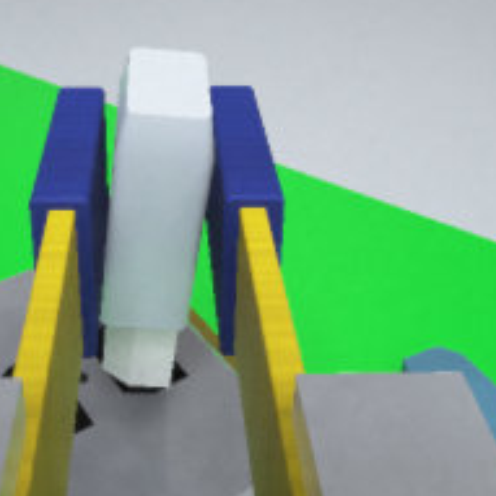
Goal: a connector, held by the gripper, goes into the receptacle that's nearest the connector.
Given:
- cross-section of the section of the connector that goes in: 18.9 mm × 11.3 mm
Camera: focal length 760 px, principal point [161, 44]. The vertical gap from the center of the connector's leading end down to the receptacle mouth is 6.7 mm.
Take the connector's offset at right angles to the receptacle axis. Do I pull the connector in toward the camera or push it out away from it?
Push it out away from the camera, 3.4 mm.

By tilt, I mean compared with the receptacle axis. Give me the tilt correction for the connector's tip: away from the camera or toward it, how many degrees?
Toward the camera, 7°

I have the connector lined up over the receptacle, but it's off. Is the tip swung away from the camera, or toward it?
Away from the camera.

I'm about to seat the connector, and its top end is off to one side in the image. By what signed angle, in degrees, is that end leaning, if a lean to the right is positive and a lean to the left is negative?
6°

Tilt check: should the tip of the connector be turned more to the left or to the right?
right

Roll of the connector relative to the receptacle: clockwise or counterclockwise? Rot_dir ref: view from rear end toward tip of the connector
Clockwise

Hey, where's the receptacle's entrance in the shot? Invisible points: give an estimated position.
[132, 354]

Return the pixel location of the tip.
[136, 340]

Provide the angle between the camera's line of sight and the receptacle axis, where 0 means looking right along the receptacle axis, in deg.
46

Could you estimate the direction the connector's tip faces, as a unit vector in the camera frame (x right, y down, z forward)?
[-0.10, 0.88, 0.47]

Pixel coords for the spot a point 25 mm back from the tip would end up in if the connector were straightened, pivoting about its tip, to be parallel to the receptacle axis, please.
[133, 221]

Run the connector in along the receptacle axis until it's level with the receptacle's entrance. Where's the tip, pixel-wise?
[137, 368]
